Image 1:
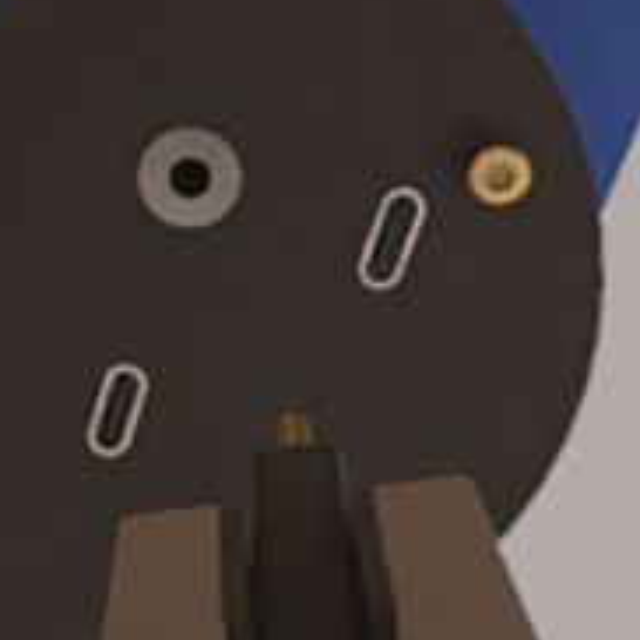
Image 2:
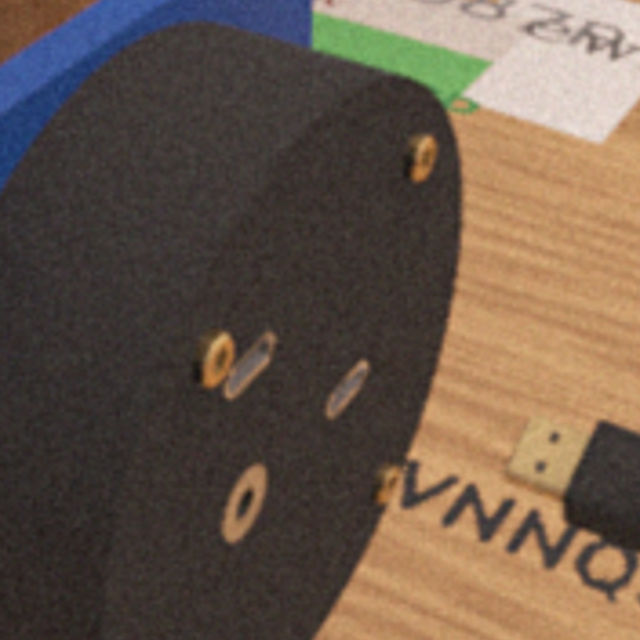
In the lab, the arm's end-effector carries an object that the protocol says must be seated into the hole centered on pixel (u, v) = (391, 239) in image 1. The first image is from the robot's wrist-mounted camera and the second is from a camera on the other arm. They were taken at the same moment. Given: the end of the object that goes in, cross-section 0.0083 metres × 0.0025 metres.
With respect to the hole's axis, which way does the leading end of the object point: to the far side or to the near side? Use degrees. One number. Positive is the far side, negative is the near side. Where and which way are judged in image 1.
-1

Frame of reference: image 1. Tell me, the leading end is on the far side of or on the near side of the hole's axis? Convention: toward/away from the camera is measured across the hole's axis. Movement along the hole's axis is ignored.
far side

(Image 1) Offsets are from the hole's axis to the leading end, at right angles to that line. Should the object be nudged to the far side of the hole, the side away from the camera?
No

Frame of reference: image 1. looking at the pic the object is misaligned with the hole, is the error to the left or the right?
to the left

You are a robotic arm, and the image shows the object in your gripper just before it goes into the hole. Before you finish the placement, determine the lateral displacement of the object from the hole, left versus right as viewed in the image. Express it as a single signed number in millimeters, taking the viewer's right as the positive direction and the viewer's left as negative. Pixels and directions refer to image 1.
-11 mm

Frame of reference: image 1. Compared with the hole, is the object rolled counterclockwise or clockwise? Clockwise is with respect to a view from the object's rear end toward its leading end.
counterclockwise

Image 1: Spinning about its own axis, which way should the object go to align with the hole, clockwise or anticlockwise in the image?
It should go clockwise.

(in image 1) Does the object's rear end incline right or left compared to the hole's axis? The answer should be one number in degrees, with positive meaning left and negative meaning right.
1

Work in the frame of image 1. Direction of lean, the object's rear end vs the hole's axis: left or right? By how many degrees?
1 deg left
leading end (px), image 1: (296, 457)
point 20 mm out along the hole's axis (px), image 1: (415, 329)
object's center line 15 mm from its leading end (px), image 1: (305, 560)
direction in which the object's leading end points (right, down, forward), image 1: [-0.02, -0.52, 0.85]
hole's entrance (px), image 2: (249, 365)
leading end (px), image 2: (518, 446)
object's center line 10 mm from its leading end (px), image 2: (607, 480)
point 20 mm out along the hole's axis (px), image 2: (428, 433)
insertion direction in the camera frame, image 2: [-0.83, -0.39, 0.40]
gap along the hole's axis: 26 mm
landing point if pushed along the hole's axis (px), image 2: (299, 362)
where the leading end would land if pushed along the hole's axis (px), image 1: (283, 326)
